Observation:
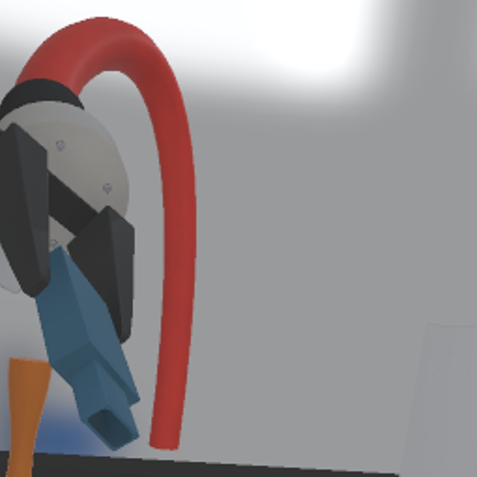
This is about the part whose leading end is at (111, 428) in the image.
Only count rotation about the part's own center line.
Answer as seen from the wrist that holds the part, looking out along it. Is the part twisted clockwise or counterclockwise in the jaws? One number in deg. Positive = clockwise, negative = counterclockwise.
-15
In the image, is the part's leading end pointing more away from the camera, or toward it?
Toward
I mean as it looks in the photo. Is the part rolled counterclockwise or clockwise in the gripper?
Clockwise
